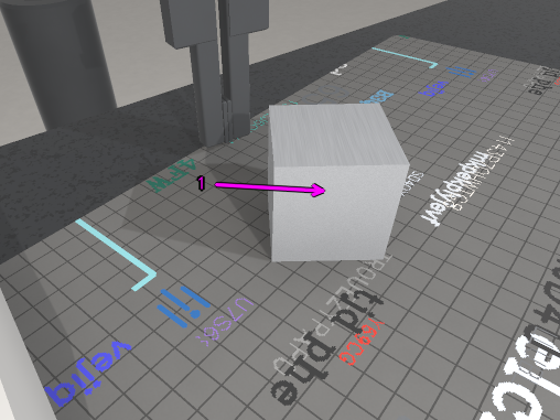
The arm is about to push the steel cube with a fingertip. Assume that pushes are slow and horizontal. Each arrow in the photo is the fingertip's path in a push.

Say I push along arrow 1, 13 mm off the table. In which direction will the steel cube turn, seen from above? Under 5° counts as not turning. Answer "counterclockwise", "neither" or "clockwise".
clockwise
